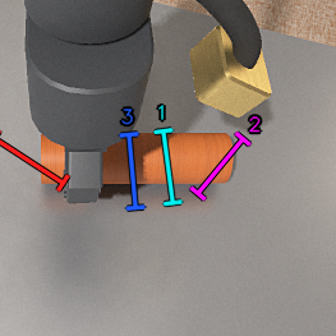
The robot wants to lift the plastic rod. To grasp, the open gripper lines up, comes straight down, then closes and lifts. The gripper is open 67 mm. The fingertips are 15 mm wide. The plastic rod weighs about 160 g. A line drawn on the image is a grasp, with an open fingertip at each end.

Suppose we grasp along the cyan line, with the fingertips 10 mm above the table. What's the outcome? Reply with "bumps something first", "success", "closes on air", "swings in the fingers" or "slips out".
success
